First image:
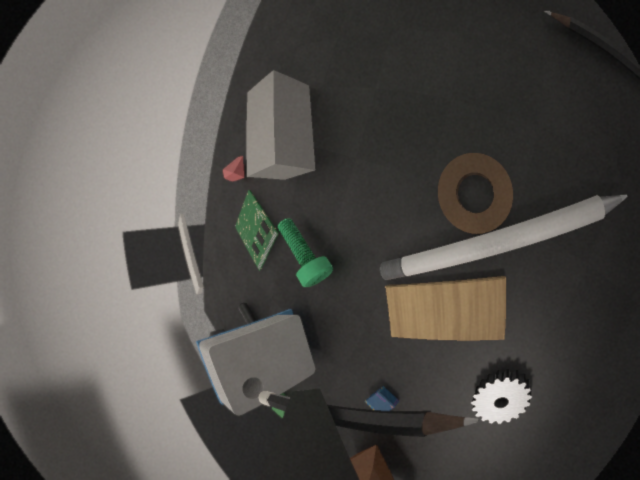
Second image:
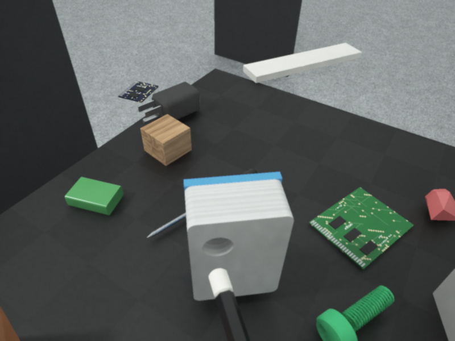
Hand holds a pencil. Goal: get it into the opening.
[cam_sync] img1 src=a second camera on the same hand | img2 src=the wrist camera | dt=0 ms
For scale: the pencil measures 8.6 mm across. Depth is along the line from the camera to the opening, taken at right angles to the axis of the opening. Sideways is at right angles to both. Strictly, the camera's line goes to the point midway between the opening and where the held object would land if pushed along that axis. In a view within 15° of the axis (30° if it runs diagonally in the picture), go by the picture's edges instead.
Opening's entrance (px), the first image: x=253, y=388
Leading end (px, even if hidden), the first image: x=264, y=397
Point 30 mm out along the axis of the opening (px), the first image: x=279, y=402
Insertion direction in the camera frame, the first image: [-0.69, 0.26, 0.68]
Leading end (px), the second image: x=217, y=272
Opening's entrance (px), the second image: x=217, y=247
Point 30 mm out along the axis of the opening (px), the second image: x=226, y=306
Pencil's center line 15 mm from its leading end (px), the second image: x=226, y=302
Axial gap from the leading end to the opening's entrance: 13.9 mm
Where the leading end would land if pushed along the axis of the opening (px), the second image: x=213, y=246
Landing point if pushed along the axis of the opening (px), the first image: x=253, y=391
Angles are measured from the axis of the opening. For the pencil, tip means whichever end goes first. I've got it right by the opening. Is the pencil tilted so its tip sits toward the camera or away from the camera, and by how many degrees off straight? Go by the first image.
Tip away from the camera, 8°
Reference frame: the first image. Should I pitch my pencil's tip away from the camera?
No.
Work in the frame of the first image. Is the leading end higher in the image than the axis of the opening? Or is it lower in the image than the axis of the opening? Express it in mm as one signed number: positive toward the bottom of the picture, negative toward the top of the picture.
+1.5
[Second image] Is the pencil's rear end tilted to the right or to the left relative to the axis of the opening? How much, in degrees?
9° right
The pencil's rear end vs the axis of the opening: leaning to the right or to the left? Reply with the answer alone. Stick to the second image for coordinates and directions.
Right
